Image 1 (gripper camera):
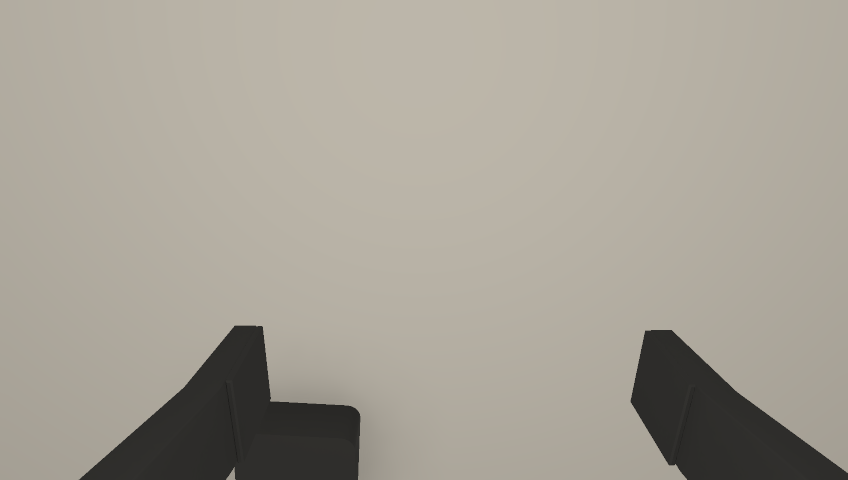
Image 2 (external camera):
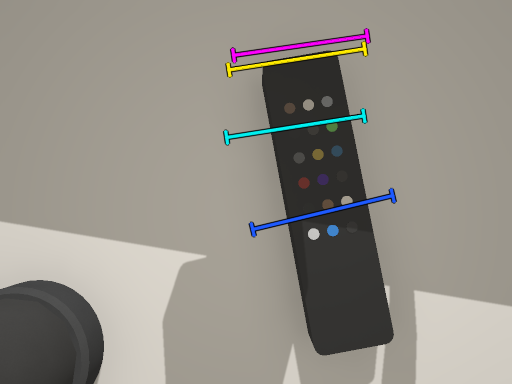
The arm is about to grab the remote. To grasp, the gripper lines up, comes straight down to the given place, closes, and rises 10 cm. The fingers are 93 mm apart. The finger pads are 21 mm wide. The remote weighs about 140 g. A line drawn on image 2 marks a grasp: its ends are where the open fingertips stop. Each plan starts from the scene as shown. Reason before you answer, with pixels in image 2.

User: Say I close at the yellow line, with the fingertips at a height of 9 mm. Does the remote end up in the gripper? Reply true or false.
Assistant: Open fingertips: (228, 69) and (364, 48)
Way in: clear.
The fingers overlap it by 11 mm from their tips.
Width at the pads: 48 mm
Once gripped, the pads press on it head-on.
Weight: about 140 g
Center of mass: (322, 199), 90 mm horizontally from the middle of where it's gripped
The pads can hold that.
Answer: true

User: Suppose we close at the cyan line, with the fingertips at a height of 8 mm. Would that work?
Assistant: Open fingertips: (226, 137) and (363, 115)
Way in: clear.
The fingers overlap it by 11 mm from their tips.
Width at the pads: 49 mm
Once gripped, the pads press on it about 5° from head-on.
Weight: about 140 g
Center of mass: (322, 199), 51 mm horizontally from the middle of where it's gripped
The pads can hold that.
Answer: Yes

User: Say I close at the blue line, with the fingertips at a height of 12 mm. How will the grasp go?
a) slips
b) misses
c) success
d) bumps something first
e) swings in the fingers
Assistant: Open fingertips: (252, 229) and (392, 195)
Way in: clear.
The fingers overlap it by 8 mm from their tips.
Width at the pads: 49 mm
Once gripped, the pads press on it head-on.
Weight: about 140 g
Center of mass: (322, 199), 8 mm horizontally from the middle of where it's gripped
The pads can hold that.
Answer: c
